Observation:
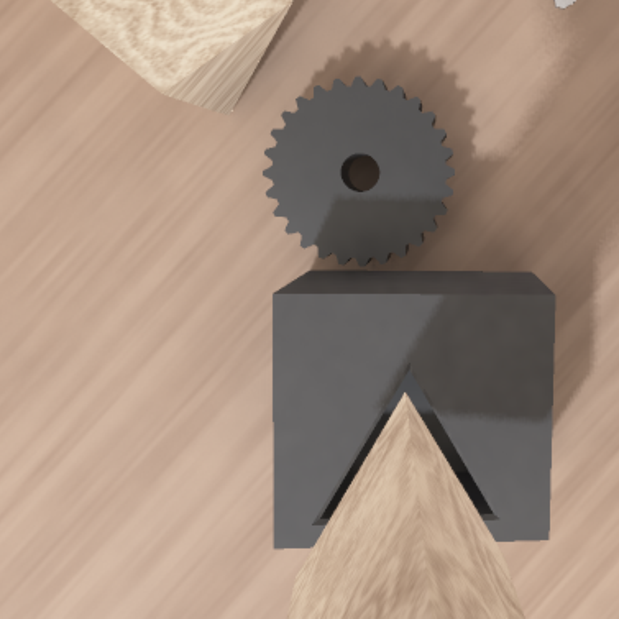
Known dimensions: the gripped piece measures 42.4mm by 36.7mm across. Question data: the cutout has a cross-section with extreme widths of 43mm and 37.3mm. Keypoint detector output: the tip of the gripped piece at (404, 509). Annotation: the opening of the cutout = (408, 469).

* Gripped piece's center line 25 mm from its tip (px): (410, 592)
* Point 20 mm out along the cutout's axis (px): (402, 514)
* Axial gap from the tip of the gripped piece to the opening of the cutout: 0.0254 m
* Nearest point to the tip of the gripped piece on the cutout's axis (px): (401, 528)
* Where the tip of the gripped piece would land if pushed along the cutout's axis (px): (410, 453)
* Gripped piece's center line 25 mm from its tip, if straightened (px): (394, 592)

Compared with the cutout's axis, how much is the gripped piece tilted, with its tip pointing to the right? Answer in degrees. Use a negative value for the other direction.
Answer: -6

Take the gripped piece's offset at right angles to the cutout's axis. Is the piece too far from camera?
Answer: No

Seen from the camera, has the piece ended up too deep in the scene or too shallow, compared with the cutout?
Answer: Too shallow

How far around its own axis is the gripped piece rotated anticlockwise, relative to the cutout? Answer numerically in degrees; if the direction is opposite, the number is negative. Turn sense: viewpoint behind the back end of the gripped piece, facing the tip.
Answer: 0

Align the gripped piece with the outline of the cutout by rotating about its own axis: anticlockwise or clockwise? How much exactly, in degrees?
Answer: 0°
